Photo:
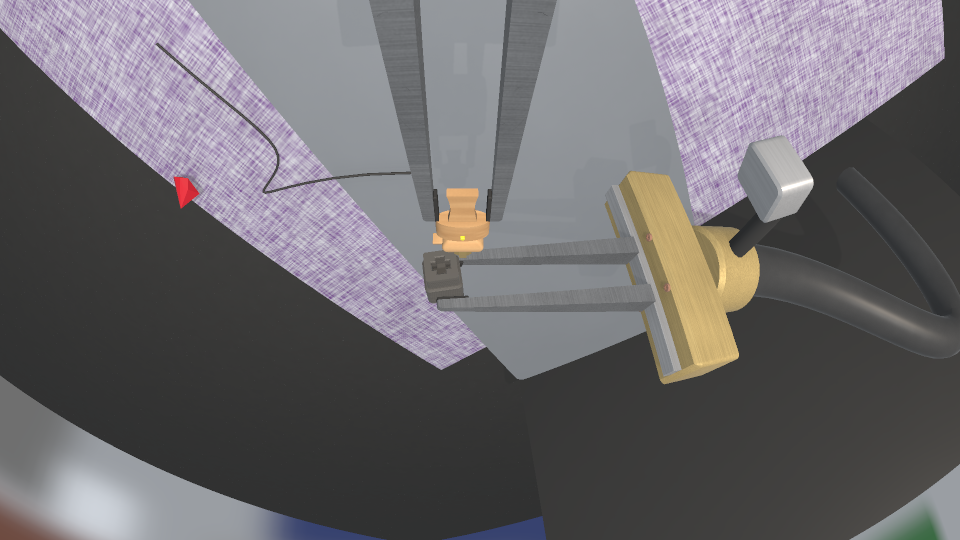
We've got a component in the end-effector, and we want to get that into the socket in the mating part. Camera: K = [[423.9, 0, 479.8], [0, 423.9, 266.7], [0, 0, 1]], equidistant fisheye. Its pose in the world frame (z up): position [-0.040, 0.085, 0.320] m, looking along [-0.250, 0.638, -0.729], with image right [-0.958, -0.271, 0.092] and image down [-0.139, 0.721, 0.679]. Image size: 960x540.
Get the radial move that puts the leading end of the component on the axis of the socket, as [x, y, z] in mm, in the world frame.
[10.3, 3.1, -0.6]
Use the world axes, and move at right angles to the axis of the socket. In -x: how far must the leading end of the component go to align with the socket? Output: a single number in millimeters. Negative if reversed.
-10.3
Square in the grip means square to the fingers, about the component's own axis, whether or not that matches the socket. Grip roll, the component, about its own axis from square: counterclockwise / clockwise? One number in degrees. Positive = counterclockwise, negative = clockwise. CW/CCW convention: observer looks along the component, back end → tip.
0
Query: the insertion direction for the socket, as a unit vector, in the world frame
[-0.29, 0.89, -0.34]
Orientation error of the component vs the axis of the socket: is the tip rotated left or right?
left
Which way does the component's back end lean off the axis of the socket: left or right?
right
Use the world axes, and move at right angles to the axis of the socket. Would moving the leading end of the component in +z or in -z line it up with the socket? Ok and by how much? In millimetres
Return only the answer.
0.6 mm -z
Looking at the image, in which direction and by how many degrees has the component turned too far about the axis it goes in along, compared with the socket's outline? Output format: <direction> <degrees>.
clockwise 8
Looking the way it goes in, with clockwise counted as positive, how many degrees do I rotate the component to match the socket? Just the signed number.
-8
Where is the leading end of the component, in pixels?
(462, 253)
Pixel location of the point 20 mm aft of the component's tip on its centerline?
(462, 229)
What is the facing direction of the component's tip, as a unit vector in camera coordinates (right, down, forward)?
[-0.03, 0.46, 0.89]
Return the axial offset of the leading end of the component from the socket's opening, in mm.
10.1
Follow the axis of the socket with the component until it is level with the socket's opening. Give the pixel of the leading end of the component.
(463, 264)
